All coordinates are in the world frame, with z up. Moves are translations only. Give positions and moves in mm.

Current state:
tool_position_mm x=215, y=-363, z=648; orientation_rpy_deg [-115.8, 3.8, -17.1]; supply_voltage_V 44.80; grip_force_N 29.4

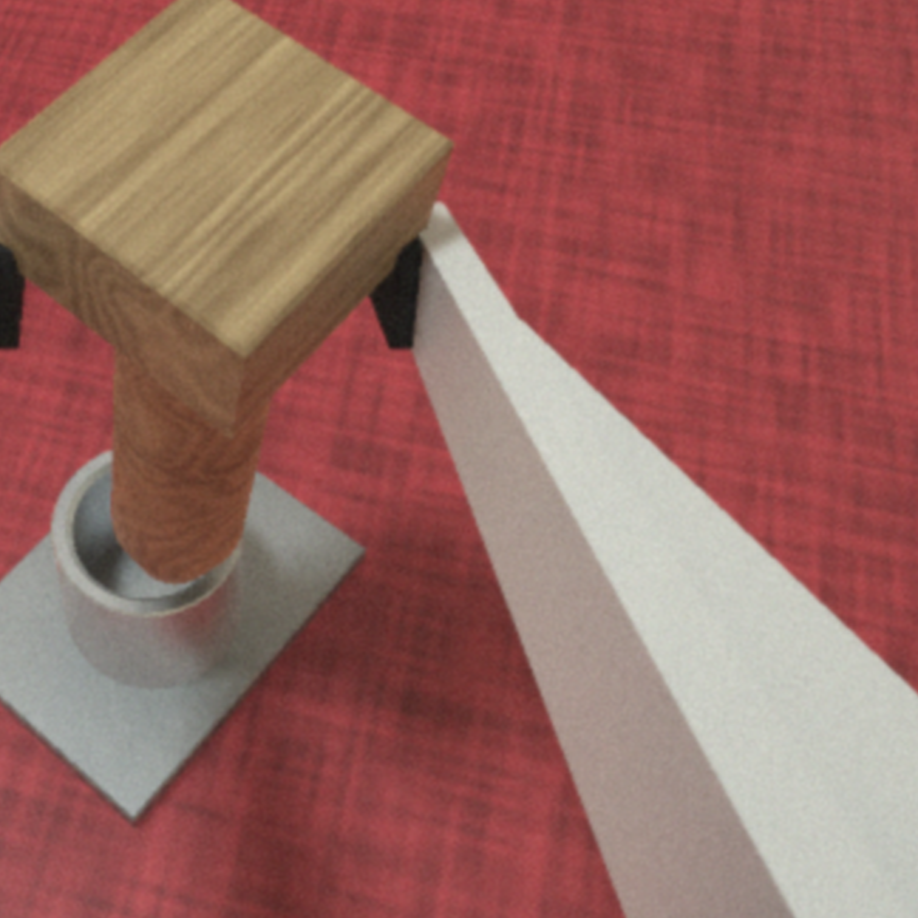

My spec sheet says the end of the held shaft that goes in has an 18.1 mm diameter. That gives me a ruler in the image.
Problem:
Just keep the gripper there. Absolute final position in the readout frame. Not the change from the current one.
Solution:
x=215, y=-363, z=648

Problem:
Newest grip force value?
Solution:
29.4 N

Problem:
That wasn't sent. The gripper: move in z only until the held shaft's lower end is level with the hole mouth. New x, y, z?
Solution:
x=215, y=-363, z=641
